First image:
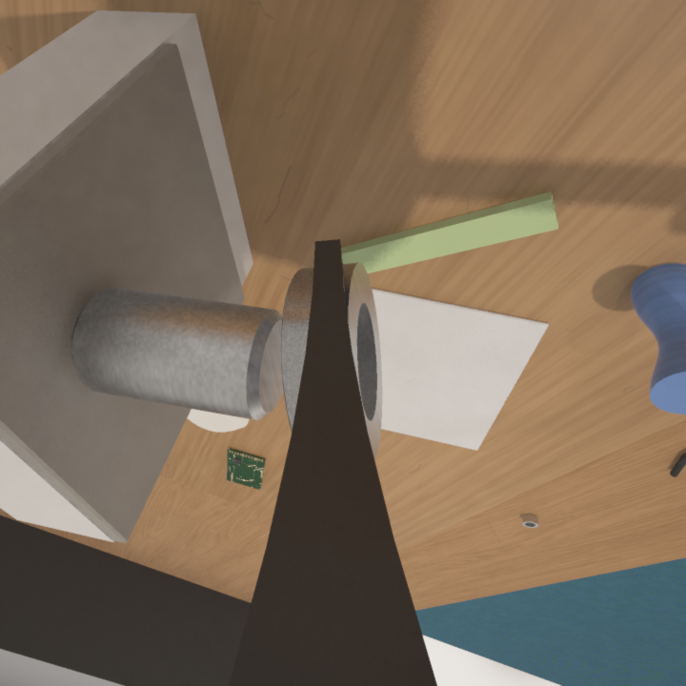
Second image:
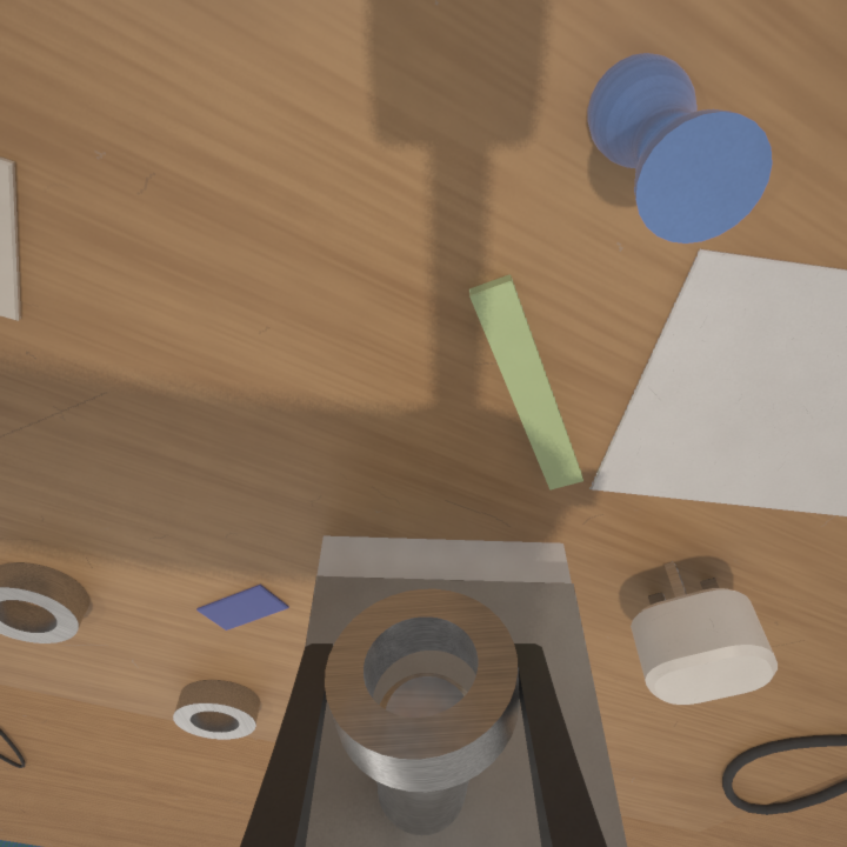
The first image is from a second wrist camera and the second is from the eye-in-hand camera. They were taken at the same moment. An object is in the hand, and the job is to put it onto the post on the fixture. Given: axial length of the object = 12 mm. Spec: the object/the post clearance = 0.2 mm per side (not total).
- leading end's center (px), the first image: (312, 364)
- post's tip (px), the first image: (276, 366)
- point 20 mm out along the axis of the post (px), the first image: (365, 379)
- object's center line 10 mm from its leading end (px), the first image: (357, 362)
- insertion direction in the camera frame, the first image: [-0.97, -0.14, 0.17]
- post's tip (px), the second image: (428, 718)
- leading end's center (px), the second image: (426, 697)
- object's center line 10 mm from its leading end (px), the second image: (421, 670)
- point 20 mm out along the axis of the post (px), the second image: (432, 676)
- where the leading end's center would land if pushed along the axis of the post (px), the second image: (425, 713)
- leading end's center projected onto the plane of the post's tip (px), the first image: (277, 359)
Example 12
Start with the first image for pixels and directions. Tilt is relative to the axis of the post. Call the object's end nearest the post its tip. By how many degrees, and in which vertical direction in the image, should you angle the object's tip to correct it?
12° up
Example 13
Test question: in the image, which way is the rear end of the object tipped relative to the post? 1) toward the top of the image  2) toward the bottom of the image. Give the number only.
1
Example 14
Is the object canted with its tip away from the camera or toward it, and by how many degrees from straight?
Tip away from the camera, 3°
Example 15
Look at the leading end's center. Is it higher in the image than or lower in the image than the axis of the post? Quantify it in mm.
higher, 1.5 mm
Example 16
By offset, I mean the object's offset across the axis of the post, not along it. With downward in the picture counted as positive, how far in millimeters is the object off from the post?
-1.5 mm
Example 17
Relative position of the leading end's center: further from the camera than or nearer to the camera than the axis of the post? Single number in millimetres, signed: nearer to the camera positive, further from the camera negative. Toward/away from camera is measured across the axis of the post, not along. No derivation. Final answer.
-0.2
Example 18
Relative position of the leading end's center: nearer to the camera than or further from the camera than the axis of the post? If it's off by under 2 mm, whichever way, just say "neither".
neither
